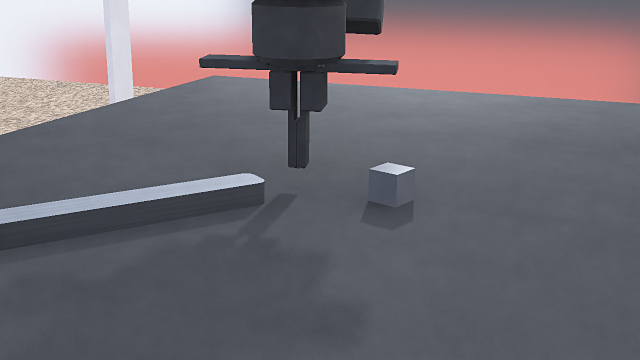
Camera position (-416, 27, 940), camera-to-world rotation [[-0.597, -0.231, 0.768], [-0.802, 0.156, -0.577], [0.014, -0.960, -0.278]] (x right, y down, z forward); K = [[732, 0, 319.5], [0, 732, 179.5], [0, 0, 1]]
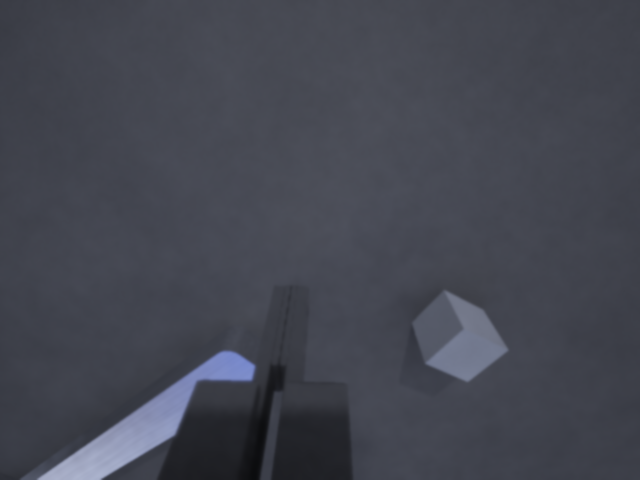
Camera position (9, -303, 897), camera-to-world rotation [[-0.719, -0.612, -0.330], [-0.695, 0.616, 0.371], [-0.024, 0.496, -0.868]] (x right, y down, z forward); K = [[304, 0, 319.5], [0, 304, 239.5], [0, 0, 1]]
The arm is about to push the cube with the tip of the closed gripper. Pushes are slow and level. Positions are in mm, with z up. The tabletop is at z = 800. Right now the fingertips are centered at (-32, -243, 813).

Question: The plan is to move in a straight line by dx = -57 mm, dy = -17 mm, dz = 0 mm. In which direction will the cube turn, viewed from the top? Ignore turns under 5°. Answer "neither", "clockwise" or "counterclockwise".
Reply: counterclockwise

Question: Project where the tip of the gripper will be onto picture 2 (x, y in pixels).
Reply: (429, 352)

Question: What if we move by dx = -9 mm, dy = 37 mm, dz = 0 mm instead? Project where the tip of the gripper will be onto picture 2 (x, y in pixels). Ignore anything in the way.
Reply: (250, 359)

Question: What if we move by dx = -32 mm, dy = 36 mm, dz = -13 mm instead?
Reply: (295, 358)
